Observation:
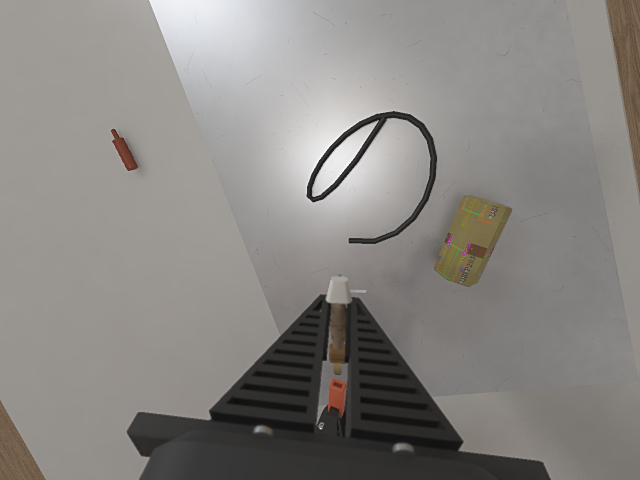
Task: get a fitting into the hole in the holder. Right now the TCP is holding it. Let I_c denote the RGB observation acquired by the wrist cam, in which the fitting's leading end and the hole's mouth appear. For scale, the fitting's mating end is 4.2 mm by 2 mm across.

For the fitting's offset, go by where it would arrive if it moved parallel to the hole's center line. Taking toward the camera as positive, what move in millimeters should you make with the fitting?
-2.4 mm
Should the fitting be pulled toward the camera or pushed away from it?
pushed
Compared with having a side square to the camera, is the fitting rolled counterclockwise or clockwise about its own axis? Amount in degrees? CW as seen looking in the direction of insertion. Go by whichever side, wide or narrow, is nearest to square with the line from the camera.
Can't tell exactly from this view: probably between 11° clockwise and 22° counterclockwise. I'd look again from closer, or from another side.
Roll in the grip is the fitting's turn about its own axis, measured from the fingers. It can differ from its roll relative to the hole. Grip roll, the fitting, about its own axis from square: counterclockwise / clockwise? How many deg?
Unclear from this view: probably between 9° clockwise and 23° counterclockwise. A closer look or another angle would help.
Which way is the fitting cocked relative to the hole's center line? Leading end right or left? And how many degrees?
right, 2°
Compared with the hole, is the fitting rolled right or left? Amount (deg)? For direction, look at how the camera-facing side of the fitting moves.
Hard to tell from this view: somewhere between 10° right and 42° right. I'd look again from closer, or from another side.
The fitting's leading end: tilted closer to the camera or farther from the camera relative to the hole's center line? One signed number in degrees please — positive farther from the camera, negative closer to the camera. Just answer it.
-2
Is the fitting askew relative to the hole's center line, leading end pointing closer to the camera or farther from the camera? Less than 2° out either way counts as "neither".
closer
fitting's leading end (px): [337, 374]
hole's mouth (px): [337, 384]
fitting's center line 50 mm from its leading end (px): [339, 295]
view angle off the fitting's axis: 38°
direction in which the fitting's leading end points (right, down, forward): [0.02, 0.89, 0.46]
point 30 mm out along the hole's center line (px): [340, 345]
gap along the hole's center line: 11.6 mm
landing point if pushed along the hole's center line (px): [336, 388]
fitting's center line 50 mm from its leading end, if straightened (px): [342, 298]
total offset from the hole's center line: 2.4 mm
